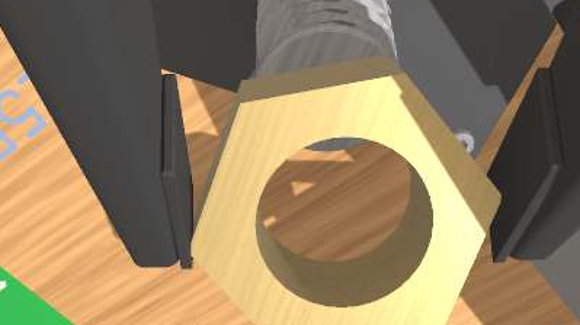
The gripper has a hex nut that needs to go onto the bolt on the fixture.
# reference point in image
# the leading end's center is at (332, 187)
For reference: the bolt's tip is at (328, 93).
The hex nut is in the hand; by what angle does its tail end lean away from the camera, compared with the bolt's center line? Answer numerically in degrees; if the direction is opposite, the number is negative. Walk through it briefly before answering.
Leading end at (332, 187)
20 mm back along its center line: (344, 223)
If it were straight, that would be at (337, 270)
The difference has a component of 39.7 px nearer to the camera
At about 5.41 px/mm, that's 39.7 / 5.41 = 7.3 mm
Its tail end leans asin(7.3 / 20) = 21° that way, so its leading end points further from the camera
Answer: -21

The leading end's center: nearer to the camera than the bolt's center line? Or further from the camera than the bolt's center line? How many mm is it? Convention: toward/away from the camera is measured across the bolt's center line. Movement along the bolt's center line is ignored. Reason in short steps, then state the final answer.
Leading end at (332, 187), bolt at (328, 93)
Gap along the axis ≈ 10.1 mm
Pushed straight on, it lands at (330, 151)
Its miss has a component of 57.7 px further from the camera
Scale that way ≈ 5.22 px/mm
Offset = 57.7 / 5.22 = 11.1 mm
Answer: 11.1 mm further
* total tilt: 22°
